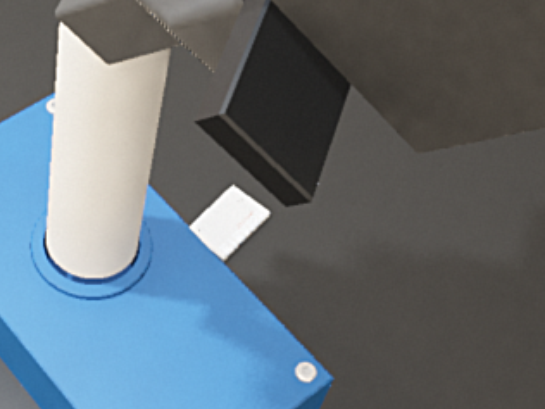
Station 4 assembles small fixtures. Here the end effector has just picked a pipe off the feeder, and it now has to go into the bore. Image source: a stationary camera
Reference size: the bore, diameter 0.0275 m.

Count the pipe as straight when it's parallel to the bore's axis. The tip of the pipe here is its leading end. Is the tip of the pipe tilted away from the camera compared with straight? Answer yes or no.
no
